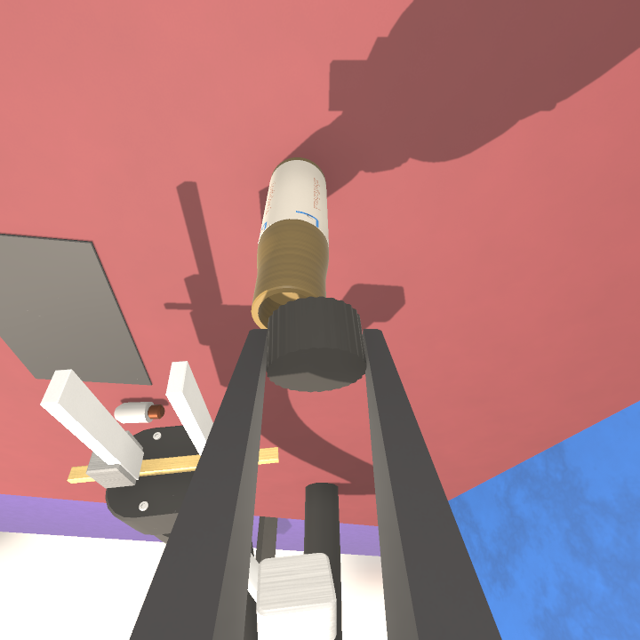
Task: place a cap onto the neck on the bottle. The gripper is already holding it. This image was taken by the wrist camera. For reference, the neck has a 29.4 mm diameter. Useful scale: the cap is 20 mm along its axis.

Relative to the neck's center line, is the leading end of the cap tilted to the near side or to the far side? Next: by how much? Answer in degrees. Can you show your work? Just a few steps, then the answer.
Leading end at [314, 324]
10 mm back along its center line: [315, 347]
If it were straight, that would be at [314, 345]
The difference has a component of 2.8 px to the far side
At about 1.76 px/mm, that's 2.8 / 1.76 = 1.6 mm
Its tail end leans asin(1.6 / 10) = 9° that way, so its leading end points to the near side
Final answer: near side, 9°
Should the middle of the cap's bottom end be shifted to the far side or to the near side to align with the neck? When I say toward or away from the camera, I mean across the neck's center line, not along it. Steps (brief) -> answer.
Leading end at [314, 324], neck at [289, 315]
Gap along the axis ≈ 5.4 mm
Pushed straight on, it lands at [314, 314]
Its miss has a component of 1.6 px to the near side
Scale that way ≈ 1.79 px/mm
Offset = 1.6 / 1.79 = 0.9 mm
Final answer: far side
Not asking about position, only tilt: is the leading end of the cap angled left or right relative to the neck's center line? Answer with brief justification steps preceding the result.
Leading end at [314, 324]
10 mm back along its center line: [315, 347]
If it were straight, that would be at [314, 345]
The difference has a component of 1.6 px right
At about 2.77 px/mm, that's 1.6 / 2.77 = 0.6 mm
Its tail end leans asin(0.6 / 10) = 3° that way, so its leading end points left
Final answer: left
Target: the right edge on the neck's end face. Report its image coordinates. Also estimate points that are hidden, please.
[324, 316]
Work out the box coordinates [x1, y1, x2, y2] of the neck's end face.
[252, 288, 324, 338]
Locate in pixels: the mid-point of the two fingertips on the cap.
[315, 332]
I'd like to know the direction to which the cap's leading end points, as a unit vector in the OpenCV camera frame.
[-0.05, -0.83, 0.55]
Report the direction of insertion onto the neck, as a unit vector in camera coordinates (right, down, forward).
[0.00, -0.73, 0.68]
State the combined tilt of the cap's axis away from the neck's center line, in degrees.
10°
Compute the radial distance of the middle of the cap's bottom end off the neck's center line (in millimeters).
9.9 mm
